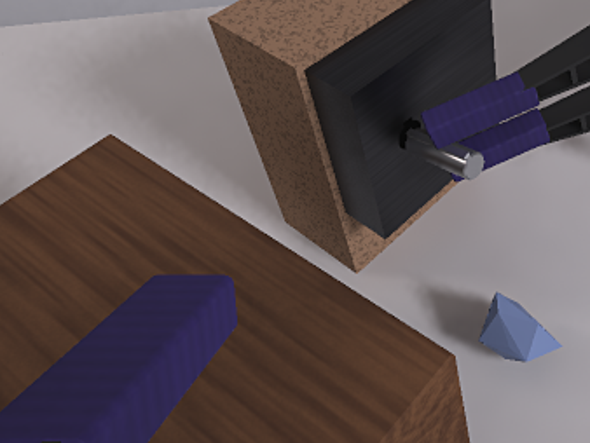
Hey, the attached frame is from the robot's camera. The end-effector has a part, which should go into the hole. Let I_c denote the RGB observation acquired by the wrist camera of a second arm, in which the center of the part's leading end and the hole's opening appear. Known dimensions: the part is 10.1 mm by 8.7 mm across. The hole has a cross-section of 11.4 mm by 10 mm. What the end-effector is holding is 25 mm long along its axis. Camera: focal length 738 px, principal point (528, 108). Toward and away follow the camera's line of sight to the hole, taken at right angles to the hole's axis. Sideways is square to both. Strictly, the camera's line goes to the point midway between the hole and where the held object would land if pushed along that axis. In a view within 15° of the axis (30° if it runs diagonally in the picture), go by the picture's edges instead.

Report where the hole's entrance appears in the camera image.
(410, 134)
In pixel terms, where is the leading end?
(415, 141)
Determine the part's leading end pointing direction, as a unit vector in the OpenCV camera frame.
[-0.78, -0.27, 0.57]
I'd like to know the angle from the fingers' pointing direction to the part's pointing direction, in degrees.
56
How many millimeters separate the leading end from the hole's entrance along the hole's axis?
3.4 mm
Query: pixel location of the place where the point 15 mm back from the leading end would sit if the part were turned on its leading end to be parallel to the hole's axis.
(450, 161)
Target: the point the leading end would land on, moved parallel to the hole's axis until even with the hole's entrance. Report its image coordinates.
(407, 136)
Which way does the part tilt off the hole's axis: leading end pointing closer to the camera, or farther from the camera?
Farther
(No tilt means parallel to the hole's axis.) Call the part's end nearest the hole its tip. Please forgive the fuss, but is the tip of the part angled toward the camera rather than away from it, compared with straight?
No
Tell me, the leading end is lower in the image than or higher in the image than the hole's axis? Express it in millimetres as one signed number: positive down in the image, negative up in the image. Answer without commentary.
0.9
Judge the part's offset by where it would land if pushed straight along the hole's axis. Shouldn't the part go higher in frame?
Yes
